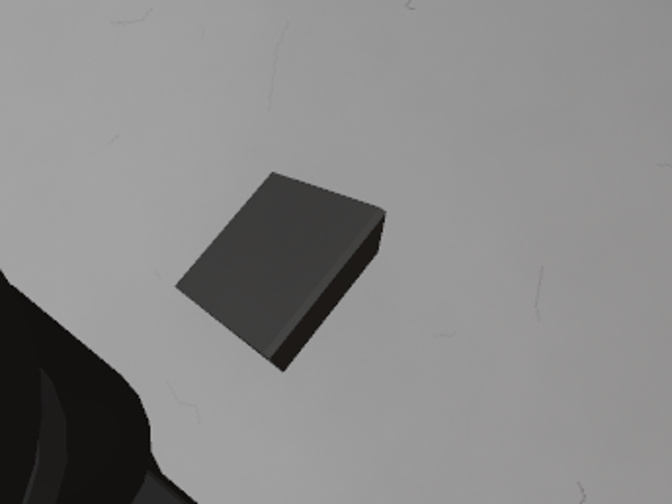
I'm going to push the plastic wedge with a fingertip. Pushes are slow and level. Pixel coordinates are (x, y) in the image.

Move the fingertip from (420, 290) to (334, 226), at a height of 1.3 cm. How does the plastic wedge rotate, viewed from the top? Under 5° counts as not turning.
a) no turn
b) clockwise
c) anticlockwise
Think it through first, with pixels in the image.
In the image, it goes mostly left.
The center of mass is at (289, 271).
The push's line passes above the center of mass.
Pushing left, above the center of mass, turns it counterclockwise.
Answer: c
